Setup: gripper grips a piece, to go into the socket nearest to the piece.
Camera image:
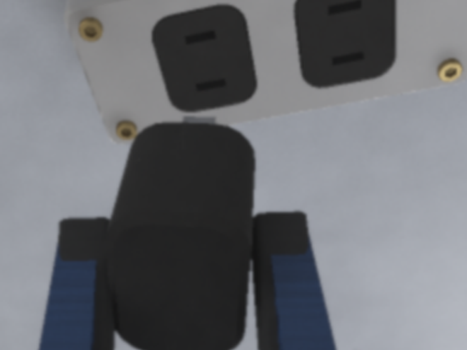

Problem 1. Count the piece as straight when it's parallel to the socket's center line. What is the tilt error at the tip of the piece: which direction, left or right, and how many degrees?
Right, 5°
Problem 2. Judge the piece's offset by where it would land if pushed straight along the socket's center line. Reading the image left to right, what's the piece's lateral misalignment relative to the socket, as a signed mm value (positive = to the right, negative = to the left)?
-2 mm
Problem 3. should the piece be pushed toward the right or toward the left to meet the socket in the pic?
toward the right
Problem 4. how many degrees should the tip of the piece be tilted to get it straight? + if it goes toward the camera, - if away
+8°
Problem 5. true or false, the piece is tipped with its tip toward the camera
false
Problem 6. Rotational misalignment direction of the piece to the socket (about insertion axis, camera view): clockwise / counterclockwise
clockwise
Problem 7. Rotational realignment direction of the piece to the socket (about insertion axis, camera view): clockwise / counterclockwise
counterclockwise
